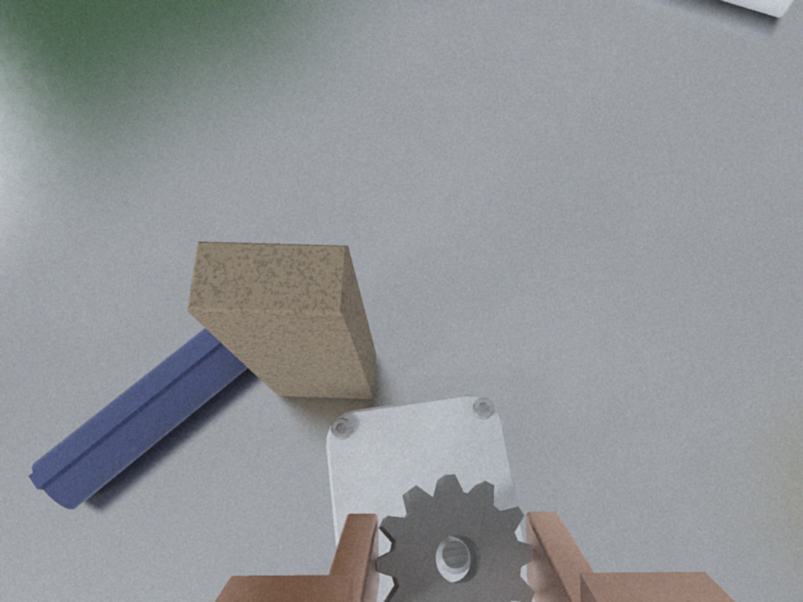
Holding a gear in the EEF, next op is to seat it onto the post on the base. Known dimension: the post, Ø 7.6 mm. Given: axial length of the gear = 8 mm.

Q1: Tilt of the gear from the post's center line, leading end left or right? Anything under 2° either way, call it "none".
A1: Left
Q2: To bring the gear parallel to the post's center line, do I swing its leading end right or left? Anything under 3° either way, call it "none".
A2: Right
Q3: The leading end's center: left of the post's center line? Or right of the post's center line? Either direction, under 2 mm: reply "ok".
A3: ok
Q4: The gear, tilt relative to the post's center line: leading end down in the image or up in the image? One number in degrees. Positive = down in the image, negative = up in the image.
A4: +3
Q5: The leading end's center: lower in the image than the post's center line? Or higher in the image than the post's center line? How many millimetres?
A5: 0.4 mm lower
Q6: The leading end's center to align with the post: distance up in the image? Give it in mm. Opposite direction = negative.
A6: +0.4
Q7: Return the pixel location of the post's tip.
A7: (455, 554)
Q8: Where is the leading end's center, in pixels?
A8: (449, 559)
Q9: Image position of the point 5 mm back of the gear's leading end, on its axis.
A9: (454, 558)
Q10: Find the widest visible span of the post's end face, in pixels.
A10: 28
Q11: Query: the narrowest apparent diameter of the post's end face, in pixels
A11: 26
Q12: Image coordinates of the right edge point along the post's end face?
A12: (468, 554)
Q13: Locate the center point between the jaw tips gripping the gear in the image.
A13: (452, 547)
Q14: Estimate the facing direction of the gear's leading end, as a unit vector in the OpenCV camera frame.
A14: [-0.12, 0.37, 0.92]
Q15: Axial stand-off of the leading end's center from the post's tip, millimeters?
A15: Hard to tell from nearly end-on: probably 1 to 16 mm. A side view would settle it.
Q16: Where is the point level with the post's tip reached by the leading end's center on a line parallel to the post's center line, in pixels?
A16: (447, 556)
